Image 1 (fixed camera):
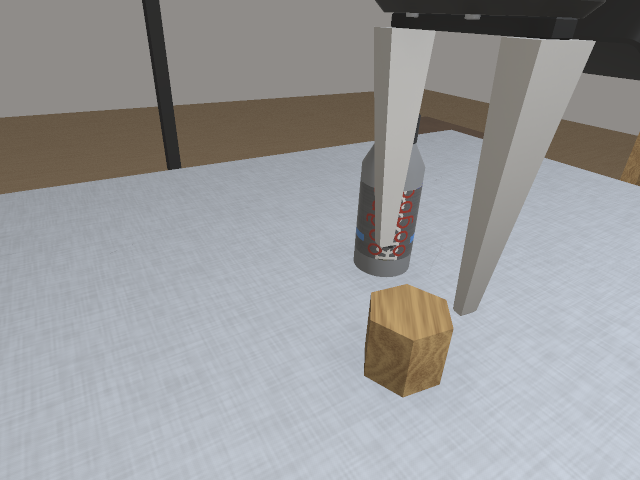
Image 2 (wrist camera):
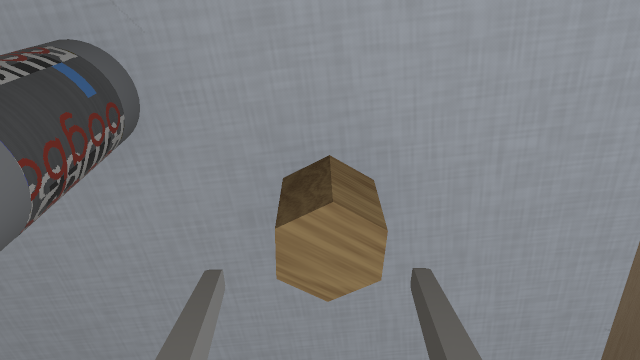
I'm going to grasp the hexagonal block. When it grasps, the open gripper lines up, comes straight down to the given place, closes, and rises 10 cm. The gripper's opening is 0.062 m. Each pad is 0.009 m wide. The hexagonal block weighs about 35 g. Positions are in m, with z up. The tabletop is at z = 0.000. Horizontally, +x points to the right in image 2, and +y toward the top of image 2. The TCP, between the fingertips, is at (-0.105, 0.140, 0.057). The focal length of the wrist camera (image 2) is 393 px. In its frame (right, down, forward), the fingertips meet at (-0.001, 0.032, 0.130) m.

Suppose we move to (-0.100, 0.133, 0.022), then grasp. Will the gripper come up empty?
No.

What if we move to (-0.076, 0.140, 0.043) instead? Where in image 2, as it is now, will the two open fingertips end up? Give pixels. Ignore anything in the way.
(310, 250) and (480, 249)
